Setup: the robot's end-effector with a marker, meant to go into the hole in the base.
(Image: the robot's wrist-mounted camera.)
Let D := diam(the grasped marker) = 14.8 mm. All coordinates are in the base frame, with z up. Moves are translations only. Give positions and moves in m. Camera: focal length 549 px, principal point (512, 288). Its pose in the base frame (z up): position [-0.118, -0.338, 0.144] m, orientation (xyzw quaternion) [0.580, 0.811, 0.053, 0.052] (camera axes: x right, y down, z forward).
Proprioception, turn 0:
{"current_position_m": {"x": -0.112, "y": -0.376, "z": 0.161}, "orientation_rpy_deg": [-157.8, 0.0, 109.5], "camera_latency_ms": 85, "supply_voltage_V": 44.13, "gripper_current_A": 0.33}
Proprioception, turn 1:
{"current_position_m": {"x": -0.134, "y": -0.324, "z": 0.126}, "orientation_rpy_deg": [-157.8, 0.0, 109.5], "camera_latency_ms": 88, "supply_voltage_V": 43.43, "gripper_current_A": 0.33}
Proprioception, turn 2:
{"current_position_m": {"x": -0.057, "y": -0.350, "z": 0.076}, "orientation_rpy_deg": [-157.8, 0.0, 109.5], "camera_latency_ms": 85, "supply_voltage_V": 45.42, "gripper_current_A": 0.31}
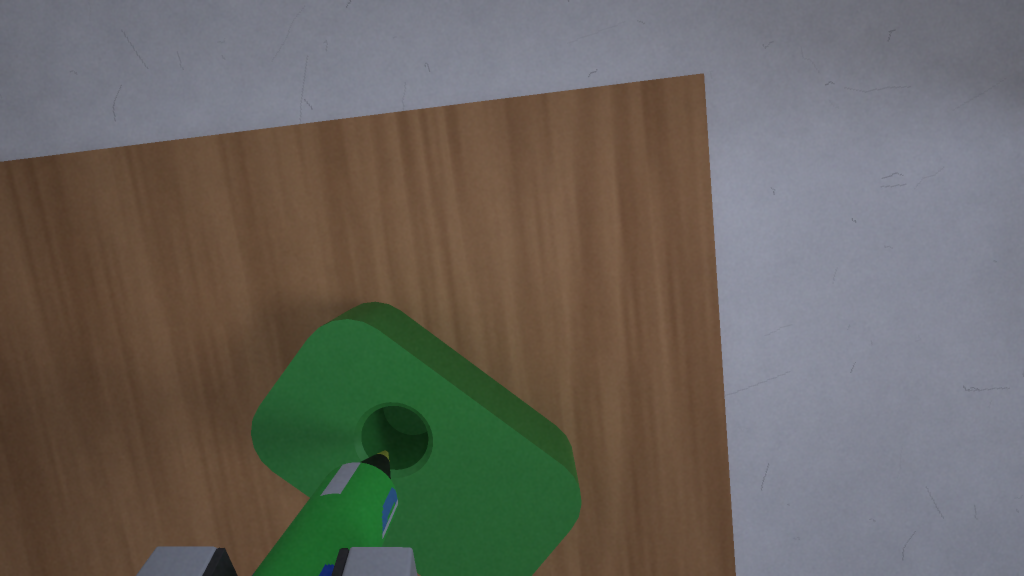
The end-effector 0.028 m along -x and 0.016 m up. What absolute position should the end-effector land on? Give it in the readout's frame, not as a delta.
{"x": -0.085, "y": -0.350, "z": 0.092}

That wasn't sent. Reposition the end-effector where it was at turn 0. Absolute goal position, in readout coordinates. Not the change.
{"x": -0.112, "y": -0.376, "z": 0.161}

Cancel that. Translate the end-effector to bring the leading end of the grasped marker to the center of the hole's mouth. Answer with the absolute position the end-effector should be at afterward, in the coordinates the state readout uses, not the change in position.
{"x": -0.057, "y": -0.350, "z": 0.069}
